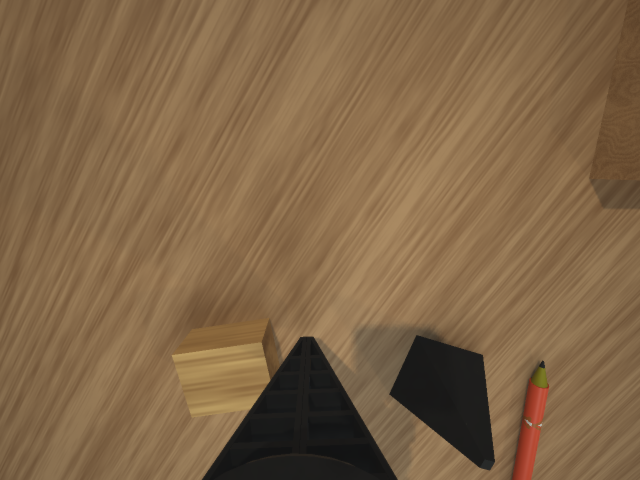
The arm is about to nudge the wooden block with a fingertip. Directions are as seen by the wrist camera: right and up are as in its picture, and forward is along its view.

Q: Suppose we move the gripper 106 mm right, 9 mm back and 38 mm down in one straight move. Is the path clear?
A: No.
